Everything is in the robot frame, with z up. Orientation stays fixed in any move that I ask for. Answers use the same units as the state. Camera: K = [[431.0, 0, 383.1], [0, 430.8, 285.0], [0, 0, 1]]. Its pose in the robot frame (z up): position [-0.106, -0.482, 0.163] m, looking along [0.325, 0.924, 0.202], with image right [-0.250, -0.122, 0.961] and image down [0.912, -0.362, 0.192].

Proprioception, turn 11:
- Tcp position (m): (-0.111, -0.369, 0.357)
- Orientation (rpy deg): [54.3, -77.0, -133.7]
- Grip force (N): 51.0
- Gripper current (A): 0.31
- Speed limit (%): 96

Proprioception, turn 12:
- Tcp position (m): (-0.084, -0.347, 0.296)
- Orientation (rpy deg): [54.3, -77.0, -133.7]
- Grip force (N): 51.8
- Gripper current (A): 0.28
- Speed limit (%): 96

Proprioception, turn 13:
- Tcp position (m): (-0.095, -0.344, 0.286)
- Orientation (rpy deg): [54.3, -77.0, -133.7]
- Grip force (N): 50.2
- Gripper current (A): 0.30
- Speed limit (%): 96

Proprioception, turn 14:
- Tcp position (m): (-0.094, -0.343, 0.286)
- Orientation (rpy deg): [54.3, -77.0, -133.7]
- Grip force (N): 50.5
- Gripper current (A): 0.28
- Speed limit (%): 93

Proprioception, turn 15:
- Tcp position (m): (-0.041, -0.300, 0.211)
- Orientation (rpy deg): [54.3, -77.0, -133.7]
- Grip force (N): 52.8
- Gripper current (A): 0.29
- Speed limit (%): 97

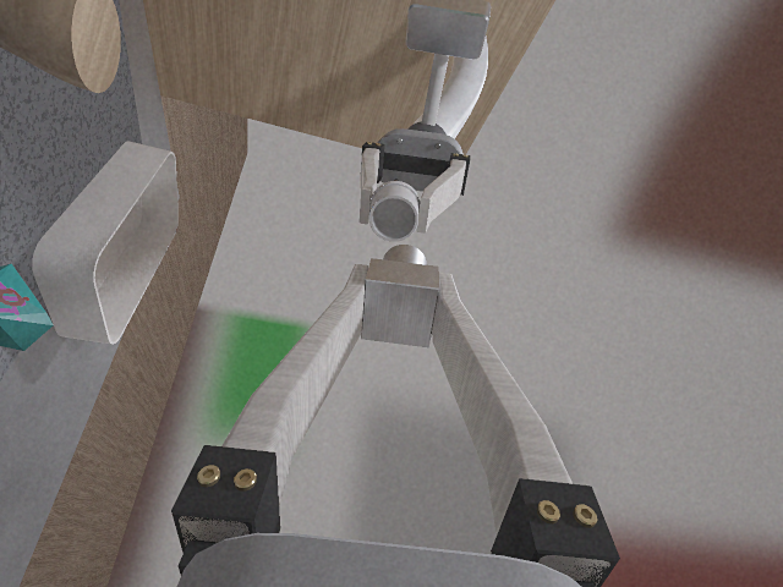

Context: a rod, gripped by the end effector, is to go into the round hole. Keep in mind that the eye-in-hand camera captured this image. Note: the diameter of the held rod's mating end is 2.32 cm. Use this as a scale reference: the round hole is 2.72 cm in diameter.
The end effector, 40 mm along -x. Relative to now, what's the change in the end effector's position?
(-0.040, 0.000, 0.000)
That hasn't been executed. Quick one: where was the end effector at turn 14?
(-0.094, -0.343, 0.286)
